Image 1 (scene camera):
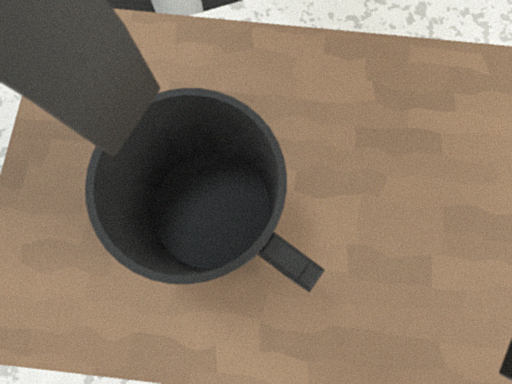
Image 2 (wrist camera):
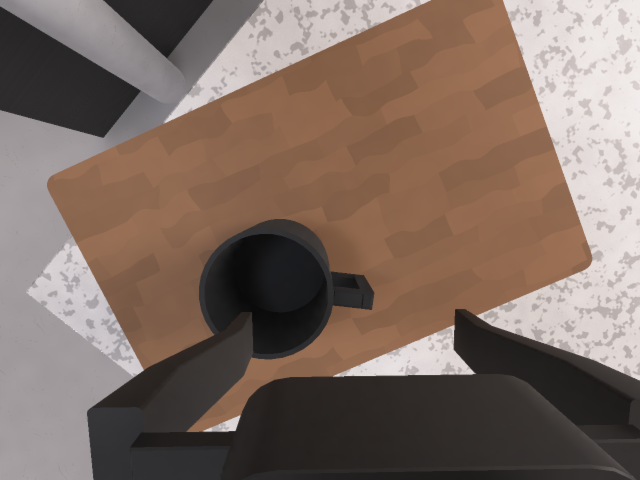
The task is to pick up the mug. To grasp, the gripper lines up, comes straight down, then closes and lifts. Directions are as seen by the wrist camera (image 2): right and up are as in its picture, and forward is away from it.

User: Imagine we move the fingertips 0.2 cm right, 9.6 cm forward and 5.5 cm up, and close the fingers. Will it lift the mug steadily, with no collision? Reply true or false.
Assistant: false
